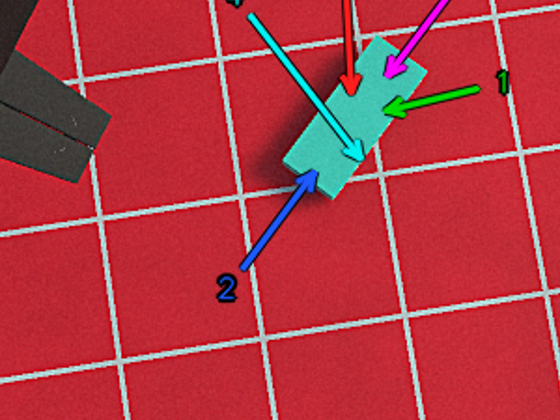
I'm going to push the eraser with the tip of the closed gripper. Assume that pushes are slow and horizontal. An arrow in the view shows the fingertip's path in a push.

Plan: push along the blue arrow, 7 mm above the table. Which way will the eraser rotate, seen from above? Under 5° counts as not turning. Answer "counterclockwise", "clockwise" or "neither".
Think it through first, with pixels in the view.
The push goes from [243, 267] to [313, 173].
In the view, it goes mostly up.
The center of mass is at [354, 119].
The push's line passes through the center of mass.
Pushing up, through the center of mass, slides it with almost no turn.
Answer: neither
